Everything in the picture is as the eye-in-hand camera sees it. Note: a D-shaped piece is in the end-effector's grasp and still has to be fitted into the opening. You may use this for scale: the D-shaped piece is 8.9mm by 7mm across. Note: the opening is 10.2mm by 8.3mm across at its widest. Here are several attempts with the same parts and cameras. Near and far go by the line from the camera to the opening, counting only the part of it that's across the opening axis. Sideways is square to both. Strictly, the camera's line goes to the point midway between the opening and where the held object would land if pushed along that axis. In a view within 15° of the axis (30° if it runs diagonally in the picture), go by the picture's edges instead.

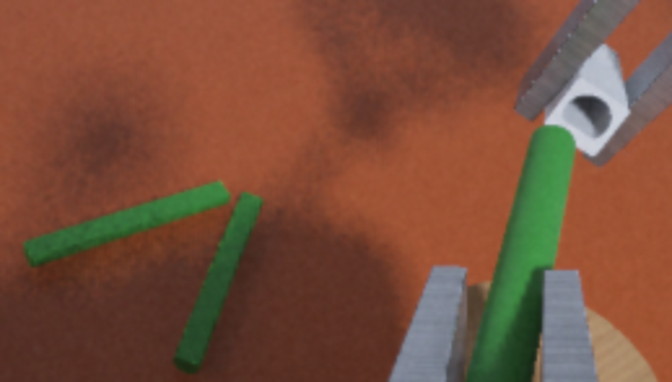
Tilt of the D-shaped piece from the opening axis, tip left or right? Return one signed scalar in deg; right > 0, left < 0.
7
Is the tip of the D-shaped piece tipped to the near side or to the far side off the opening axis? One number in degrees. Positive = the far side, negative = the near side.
-7
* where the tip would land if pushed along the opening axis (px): (553,117)

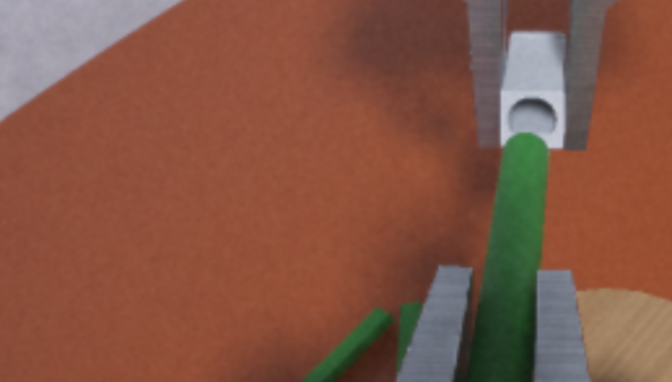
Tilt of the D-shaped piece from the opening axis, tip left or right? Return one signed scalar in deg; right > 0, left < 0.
1
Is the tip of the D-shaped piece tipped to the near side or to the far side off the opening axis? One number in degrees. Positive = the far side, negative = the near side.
-2
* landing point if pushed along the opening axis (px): (528,126)

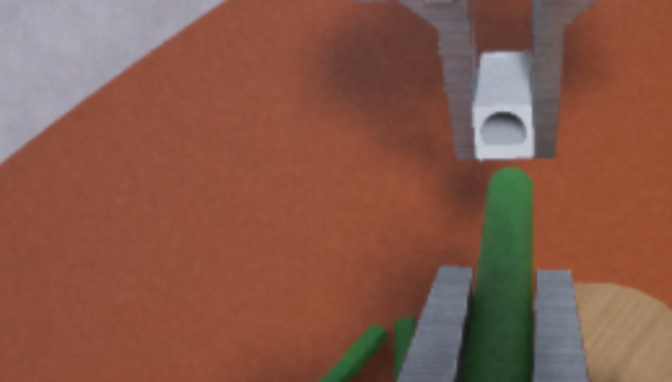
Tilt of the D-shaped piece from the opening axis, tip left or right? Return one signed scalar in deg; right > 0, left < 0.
1
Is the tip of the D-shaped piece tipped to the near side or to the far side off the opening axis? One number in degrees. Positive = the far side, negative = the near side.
6
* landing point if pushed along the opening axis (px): (513,134)

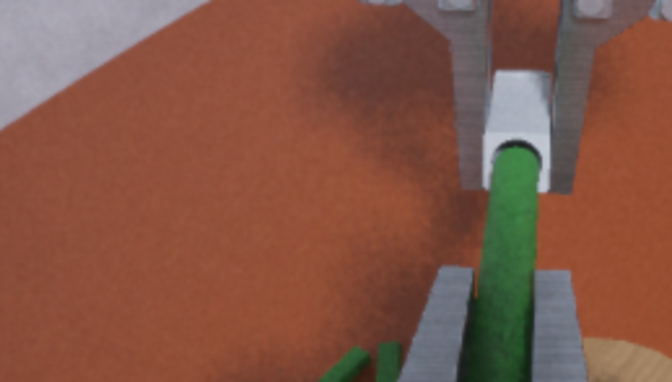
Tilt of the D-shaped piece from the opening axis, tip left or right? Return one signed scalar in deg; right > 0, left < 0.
0
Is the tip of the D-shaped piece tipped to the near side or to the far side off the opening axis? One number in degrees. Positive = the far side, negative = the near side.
0
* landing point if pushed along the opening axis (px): (516,162)

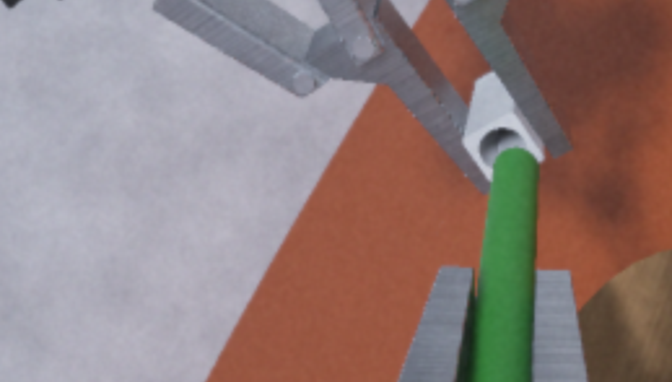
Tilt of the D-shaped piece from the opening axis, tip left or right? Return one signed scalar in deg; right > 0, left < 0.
0
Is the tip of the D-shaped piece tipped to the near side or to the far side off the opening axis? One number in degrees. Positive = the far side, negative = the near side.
0
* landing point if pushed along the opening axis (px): (519,137)

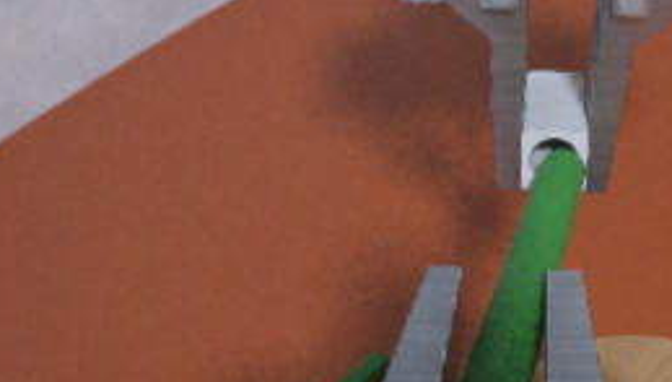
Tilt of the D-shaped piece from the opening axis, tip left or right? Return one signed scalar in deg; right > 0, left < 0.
9
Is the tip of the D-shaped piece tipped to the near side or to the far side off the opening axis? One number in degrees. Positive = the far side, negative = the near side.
0
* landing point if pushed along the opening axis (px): (563,161)

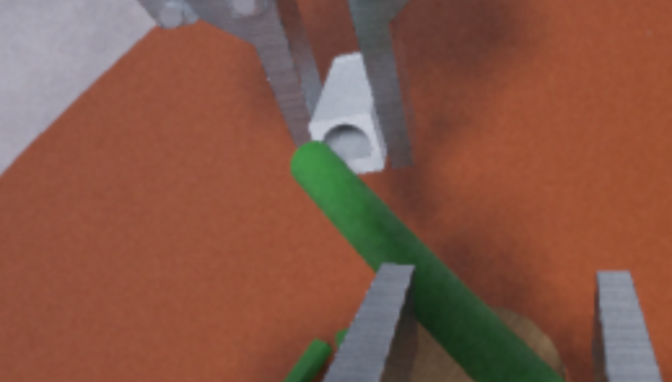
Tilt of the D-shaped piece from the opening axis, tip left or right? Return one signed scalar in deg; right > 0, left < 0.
-33
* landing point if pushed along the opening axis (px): (322,127)

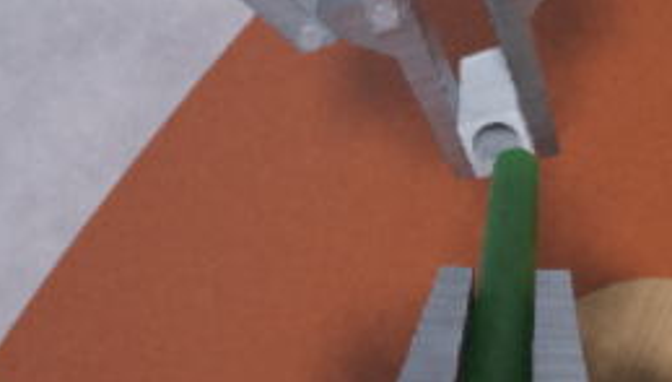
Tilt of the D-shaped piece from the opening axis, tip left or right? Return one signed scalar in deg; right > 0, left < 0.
4
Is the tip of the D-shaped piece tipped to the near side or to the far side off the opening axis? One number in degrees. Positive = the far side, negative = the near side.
4
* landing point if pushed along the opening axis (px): (514,142)
